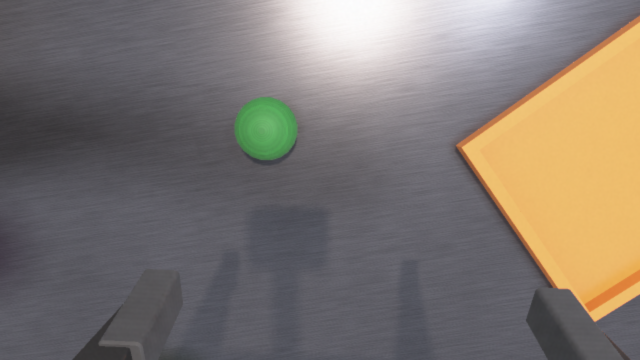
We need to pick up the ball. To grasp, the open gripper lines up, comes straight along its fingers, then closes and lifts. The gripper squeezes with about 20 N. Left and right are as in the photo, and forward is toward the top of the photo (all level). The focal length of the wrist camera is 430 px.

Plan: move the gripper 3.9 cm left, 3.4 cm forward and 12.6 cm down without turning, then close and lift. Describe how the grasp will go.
It's held firmly, and lifts cleanly.

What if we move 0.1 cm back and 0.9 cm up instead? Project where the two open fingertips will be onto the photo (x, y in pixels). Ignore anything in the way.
(170, 307) and (546, 325)

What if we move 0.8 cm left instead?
(151, 289) and (498, 306)
